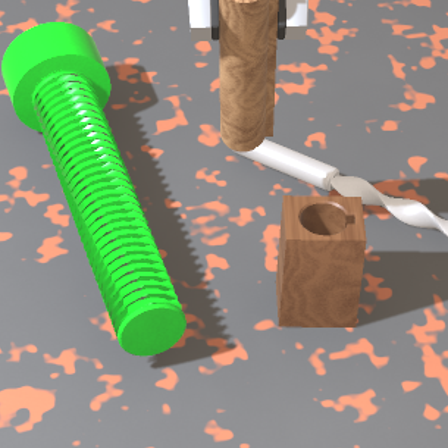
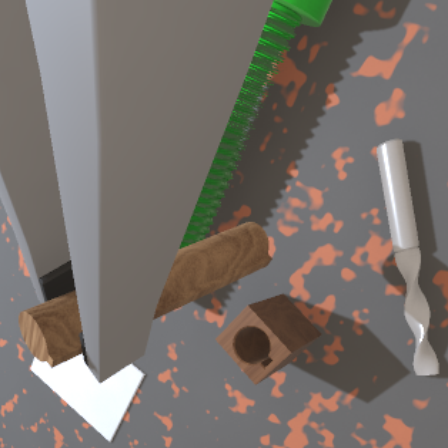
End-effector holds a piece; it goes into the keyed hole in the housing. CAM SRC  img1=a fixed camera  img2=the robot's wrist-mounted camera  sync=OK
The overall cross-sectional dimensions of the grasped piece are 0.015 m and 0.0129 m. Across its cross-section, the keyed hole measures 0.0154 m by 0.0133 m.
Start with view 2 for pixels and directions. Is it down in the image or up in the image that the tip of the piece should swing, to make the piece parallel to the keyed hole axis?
down
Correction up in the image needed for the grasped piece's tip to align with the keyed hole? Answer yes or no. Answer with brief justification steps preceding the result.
Tip at (252, 242), keyed hole at (251, 345)
Gap along the axis ≈ 7.8 mm
Pushed straight in, it lands at (262, 241)
Its miss has a component of 96.4 px up in the image
Scale that way ≈ 2.97 px/mm
Offset = 96.4 / 2.97 = 32.5 mm
Answer: no
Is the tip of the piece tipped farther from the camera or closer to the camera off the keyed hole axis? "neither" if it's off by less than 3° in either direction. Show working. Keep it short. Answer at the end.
If it were straight, the piece would be seen about 23° from end-on
It's seen about 43° from end-on
Its back end leans 43 - 23 = 20° farther from the camera, so its tip points closer to the camera
Answer: closer
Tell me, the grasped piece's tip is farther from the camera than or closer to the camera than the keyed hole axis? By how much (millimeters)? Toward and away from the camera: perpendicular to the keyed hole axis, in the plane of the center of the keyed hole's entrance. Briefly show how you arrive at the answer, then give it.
View 2: tip at (252, 242), keyed hole at (251, 345)
View 1: tip at (243, 131), keyed hole at (324, 217)
Let g be the gap along the axis, d the offset away from view 2's camera, and s the offset downward in view 2
s ≈ -32.4 mm
In view 2 it looks -14.1 mm out along the axis: 0.44 g + 0.88 d + 0.18 s = -14.1
In view 1 it looks 21.9 mm out along the axis: 0.74 g - 0.63 d - 0.24 s = 21.9
Solving: g = 7.8 mm, d = -13.3 mm
Answer: closer, 13.3 mm
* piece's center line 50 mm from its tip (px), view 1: (243, 41)
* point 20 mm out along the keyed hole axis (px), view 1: (329, 163)
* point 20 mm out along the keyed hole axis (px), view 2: (226, 358)
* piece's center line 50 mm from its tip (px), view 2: (128, 296)
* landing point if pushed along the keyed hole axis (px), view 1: (241, 152)
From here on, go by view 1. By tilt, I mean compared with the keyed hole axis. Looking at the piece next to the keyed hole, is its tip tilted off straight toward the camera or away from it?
Its tip is tilted off away from the camera.
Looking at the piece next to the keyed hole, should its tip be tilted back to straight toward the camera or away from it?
Its tip should be tilted back toward the camera.
